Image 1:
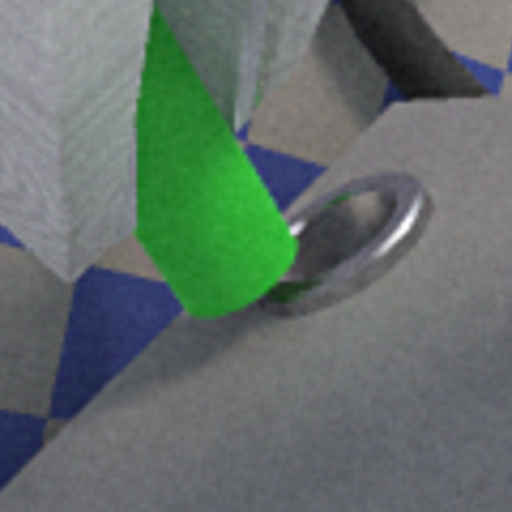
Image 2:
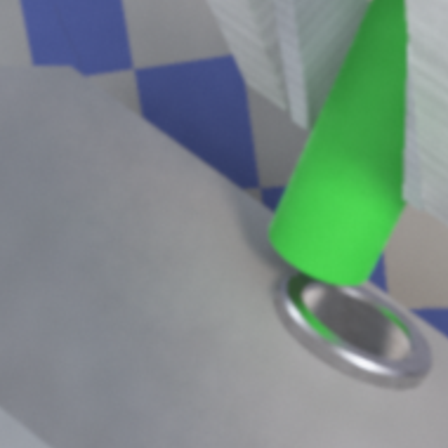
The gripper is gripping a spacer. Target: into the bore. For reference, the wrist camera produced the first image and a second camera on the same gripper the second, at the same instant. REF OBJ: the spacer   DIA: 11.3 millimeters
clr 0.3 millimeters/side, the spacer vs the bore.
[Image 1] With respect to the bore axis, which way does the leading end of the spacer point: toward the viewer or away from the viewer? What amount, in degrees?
4° away
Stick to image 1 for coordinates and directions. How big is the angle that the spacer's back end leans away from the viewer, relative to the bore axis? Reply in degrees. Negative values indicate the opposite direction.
-4
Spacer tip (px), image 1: [239, 273]
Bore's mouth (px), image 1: [331, 233]
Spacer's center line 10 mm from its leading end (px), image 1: [180, 182]
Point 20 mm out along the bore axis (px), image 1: [210, 37]
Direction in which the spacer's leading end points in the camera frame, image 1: [0.53, 0.64, 0.56]
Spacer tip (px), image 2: [319, 252]
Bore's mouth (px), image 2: [360, 320]
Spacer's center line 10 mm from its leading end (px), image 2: [360, 167]
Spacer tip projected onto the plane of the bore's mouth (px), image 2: [310, 270]
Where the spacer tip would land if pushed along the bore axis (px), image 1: [252, 292]
